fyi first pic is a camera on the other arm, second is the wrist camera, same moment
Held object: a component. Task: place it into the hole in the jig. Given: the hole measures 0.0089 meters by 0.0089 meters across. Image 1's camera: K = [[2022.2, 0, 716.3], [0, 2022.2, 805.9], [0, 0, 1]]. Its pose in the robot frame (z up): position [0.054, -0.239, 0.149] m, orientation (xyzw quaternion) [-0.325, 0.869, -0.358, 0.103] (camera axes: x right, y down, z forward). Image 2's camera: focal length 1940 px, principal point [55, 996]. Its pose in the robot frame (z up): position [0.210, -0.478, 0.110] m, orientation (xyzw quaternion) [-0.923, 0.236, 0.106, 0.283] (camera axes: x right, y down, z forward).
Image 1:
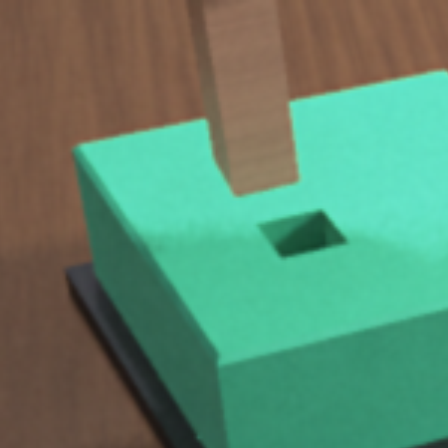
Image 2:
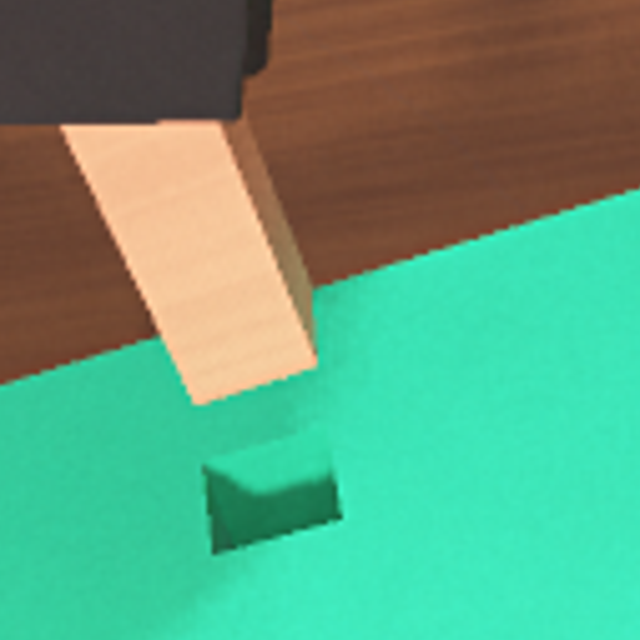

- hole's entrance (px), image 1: [302, 233]
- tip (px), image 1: [257, 173]
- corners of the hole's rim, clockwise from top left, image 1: [255, 224], [322, 208], [349, 243], [281, 258]
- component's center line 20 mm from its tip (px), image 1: [233, 21]
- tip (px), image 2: [255, 349]
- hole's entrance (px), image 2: [270, 490]
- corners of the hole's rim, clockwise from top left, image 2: [201, 461], [326, 425], [342, 519], [212, 555]
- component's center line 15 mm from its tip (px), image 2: [172, 157]
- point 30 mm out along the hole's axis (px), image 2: [139, 116]
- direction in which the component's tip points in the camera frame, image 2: [0.41, 0.50, 0.76]
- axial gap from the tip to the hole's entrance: 8 mm
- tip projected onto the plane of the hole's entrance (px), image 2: [285, 438]
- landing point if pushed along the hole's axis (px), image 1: [264, 235]

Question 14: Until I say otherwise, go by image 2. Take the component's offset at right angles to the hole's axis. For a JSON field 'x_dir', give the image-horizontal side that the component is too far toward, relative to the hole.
right

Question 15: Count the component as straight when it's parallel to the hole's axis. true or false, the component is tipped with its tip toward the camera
true

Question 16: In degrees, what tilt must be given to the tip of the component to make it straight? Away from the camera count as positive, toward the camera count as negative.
+4°

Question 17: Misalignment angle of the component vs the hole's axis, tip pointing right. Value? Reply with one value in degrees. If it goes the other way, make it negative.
4

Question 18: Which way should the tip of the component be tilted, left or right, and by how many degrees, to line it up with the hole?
Left, 4 degrees

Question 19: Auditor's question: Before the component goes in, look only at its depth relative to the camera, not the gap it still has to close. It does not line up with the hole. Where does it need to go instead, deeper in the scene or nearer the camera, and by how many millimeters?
Nearer the camera, 4 mm

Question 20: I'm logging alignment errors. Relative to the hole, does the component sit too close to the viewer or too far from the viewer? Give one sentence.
It sits too far from the viewer.

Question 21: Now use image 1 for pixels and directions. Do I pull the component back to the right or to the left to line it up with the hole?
right

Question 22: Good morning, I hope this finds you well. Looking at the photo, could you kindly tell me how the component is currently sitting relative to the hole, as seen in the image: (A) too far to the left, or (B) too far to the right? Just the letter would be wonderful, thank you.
A
